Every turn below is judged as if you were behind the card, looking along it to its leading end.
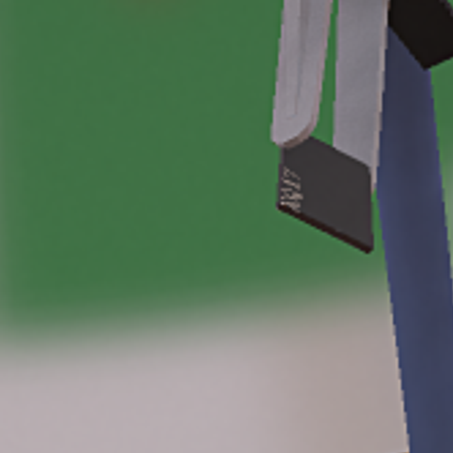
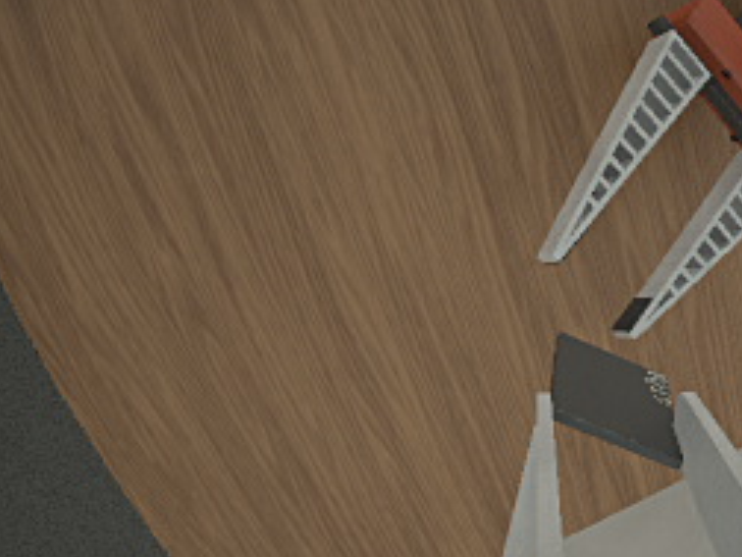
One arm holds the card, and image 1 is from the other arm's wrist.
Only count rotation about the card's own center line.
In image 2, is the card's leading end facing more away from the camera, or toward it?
away
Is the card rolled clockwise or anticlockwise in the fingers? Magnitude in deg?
clockwise, 23°
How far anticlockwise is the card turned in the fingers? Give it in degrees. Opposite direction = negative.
-23
